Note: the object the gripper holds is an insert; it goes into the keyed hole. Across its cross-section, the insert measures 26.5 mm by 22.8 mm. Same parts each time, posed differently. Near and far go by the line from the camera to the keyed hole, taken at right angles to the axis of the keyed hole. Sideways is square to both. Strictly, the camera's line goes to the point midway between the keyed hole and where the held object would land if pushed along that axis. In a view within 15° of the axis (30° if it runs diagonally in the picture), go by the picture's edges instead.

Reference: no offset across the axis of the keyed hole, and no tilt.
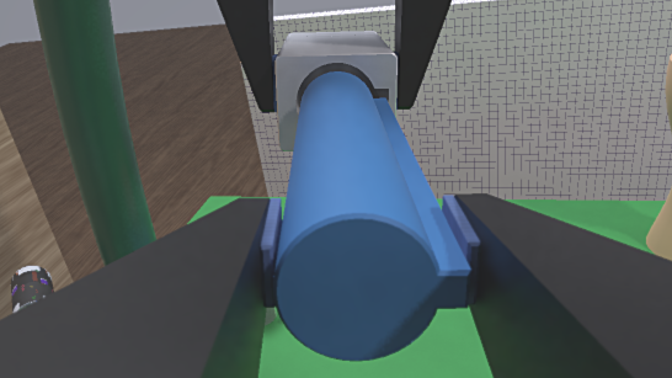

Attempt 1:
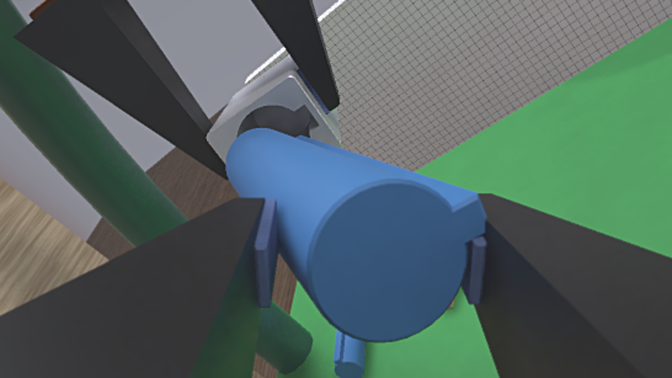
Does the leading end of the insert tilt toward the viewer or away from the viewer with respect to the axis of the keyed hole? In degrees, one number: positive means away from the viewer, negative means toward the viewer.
14.3

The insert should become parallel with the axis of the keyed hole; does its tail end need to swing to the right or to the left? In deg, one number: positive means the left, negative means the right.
10.3
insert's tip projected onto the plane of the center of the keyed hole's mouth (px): [268, 143]
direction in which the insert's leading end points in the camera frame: [-0.22, -0.19, 0.96]

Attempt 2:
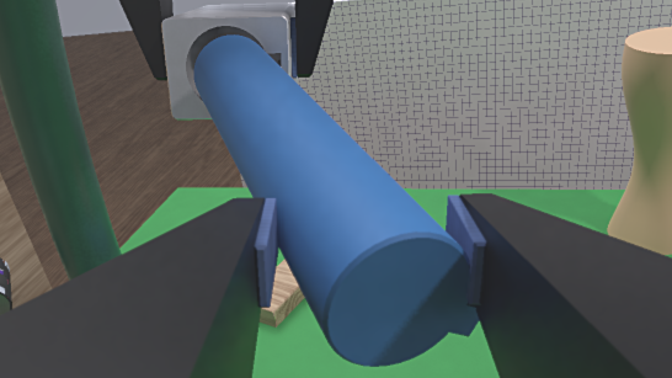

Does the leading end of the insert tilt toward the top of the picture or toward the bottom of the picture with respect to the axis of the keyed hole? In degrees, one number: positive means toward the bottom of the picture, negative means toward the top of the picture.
-7.1

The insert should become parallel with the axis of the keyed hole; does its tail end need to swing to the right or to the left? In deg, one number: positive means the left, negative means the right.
19.1
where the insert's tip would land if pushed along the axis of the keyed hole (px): [235, 68]
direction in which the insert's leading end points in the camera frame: [-0.31, -0.47, 0.83]

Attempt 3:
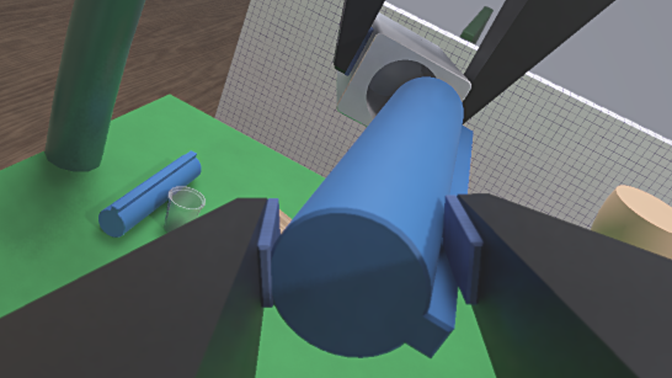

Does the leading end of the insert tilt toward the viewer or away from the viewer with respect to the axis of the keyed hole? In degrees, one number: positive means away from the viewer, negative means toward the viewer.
9.0

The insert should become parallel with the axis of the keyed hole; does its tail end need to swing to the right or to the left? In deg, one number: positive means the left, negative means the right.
-9.9
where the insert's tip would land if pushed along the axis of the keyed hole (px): [414, 91]
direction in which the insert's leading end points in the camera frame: [0.27, -0.35, 0.90]

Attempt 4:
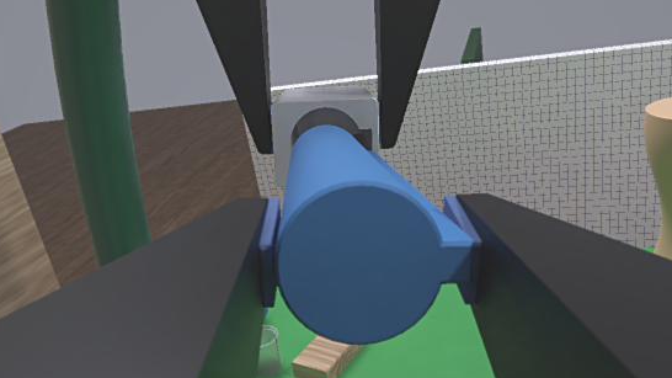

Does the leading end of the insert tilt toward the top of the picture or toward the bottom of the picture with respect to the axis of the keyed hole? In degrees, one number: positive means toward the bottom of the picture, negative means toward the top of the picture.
3.5

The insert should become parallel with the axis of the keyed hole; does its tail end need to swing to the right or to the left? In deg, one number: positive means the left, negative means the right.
2.1
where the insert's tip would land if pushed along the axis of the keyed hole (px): [325, 147]
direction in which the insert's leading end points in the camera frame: [-0.01, -0.20, 0.98]

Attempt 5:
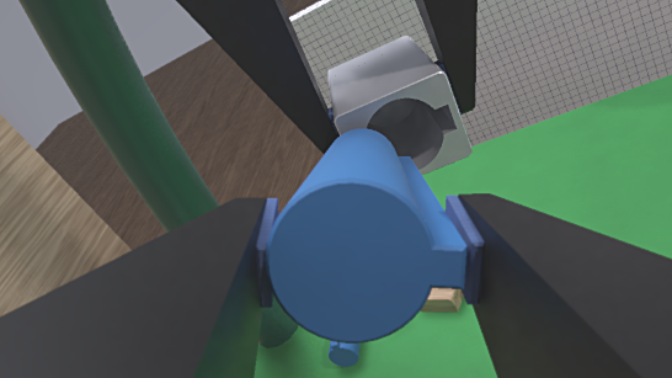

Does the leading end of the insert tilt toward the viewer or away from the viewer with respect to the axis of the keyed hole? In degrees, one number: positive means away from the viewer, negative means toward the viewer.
15.4

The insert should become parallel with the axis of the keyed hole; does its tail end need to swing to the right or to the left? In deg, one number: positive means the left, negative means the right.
-0.6
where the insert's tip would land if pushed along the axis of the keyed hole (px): [359, 153]
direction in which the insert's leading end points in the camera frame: [0.10, -0.19, 0.98]

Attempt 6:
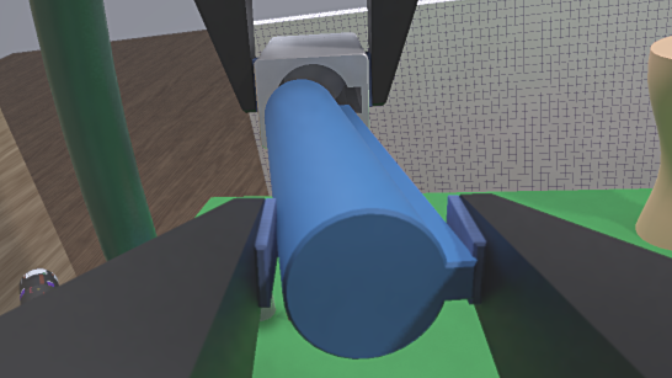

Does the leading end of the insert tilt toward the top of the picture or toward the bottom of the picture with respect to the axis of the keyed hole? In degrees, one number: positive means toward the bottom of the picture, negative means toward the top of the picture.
1.4

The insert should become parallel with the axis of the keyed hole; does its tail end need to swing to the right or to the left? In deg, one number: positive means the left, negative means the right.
6.3
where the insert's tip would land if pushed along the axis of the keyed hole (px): [302, 102]
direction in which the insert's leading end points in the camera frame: [-0.09, -0.35, 0.93]

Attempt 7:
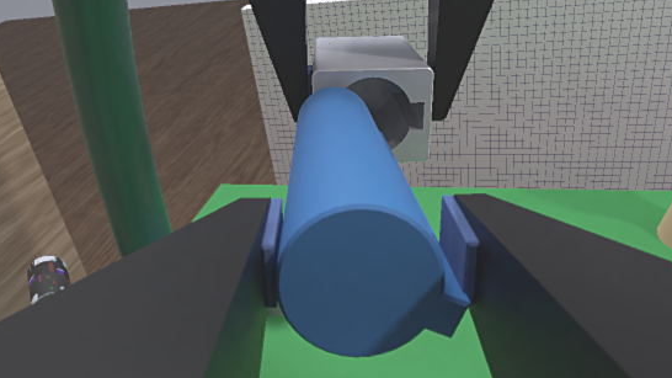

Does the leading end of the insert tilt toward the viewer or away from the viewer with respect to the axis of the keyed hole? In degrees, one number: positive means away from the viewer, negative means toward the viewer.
4.8

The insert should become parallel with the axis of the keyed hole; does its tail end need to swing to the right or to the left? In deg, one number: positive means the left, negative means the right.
1.6
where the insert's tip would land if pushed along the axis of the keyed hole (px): [333, 116]
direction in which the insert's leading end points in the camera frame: [0.01, -0.33, 0.95]
